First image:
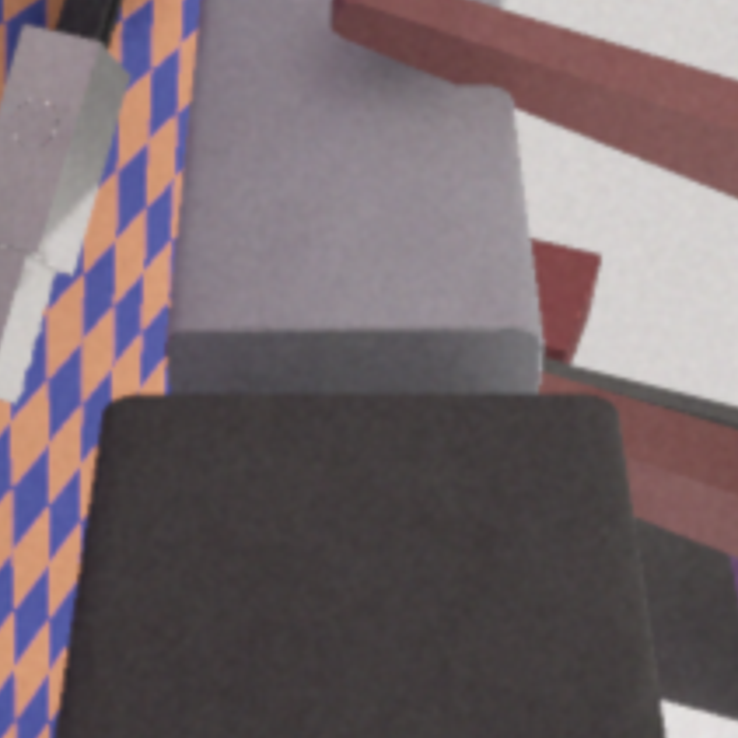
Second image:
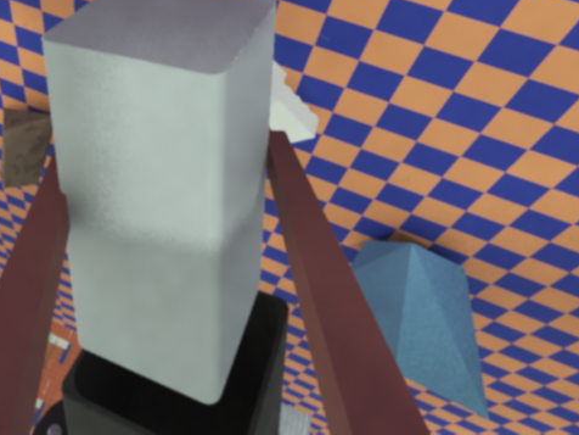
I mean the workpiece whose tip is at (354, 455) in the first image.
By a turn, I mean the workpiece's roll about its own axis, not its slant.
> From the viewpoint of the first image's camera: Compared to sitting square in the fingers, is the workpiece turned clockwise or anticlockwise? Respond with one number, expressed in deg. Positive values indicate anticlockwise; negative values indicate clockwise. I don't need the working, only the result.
+25
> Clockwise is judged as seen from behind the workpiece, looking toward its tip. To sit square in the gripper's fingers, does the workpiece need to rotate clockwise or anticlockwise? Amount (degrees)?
anticlockwise, 25°
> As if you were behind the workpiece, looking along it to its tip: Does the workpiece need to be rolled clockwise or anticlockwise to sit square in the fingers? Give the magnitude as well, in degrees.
anticlockwise, 25°
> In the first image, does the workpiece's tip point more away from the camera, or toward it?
toward
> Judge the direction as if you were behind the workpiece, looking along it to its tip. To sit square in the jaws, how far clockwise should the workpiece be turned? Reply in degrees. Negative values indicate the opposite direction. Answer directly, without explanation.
-25
